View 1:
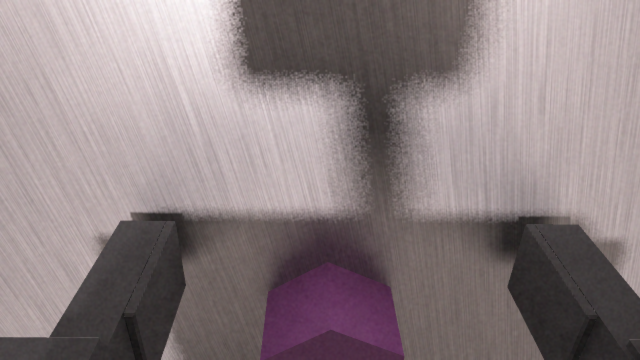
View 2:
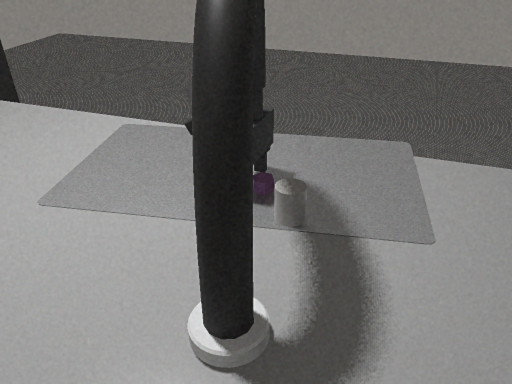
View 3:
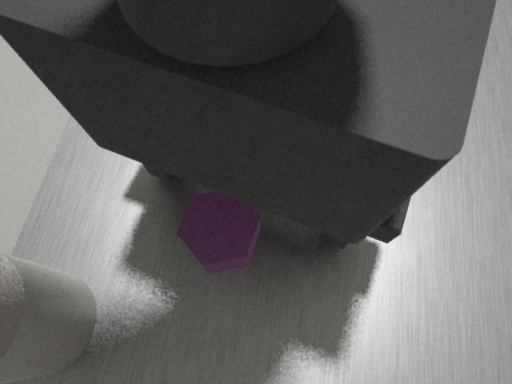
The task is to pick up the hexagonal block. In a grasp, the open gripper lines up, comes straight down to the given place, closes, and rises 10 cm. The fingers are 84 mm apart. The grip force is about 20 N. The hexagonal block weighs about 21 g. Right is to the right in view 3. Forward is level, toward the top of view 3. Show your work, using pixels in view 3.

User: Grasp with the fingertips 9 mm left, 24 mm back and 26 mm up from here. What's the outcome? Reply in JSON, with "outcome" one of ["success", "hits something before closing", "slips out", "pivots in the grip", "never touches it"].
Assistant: Open fingertips: (143, 190) and (317, 259)
Their height above the table: 31 mm
Way in: clear.
Between the pads: nothing. They close 8 mm short of it.
Answer: {"outcome": "never touches it"}
